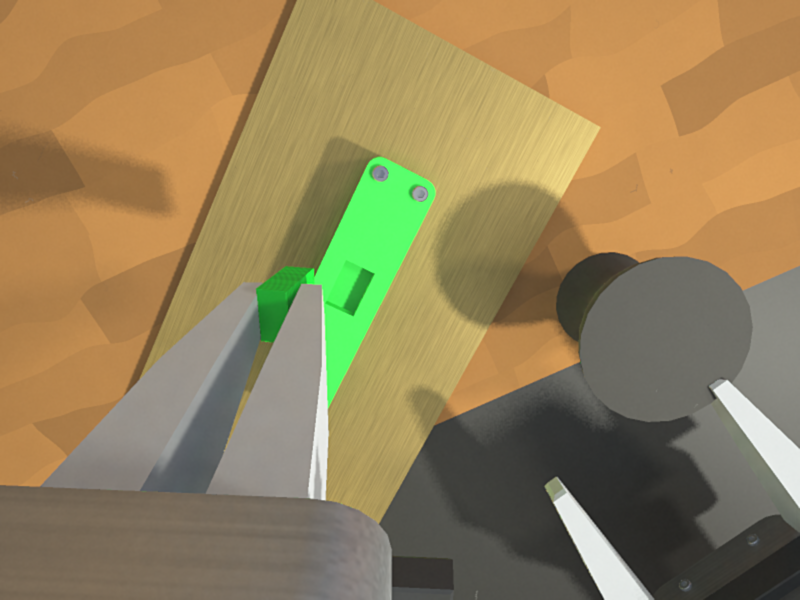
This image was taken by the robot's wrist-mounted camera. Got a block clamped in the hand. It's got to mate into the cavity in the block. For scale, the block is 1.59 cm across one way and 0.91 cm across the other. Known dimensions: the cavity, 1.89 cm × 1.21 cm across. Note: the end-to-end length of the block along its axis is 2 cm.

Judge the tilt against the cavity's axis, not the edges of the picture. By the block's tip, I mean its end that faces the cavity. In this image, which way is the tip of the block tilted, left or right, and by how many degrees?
Right, 16 degrees

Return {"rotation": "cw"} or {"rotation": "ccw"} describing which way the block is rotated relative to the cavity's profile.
{"rotation": "ccw"}

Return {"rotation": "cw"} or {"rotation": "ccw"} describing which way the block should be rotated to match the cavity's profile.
{"rotation": "cw"}

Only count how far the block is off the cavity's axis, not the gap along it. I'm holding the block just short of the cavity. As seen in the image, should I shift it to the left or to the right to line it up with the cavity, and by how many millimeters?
To the right, 13.0 mm

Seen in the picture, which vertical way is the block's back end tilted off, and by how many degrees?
Down, 7°

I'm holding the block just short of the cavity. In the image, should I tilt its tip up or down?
Down

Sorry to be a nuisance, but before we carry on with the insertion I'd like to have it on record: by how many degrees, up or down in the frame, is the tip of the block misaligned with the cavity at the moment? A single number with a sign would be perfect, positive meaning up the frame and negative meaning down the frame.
+7°

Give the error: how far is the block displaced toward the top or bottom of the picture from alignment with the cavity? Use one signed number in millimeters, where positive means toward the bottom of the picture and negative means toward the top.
-9.2 mm
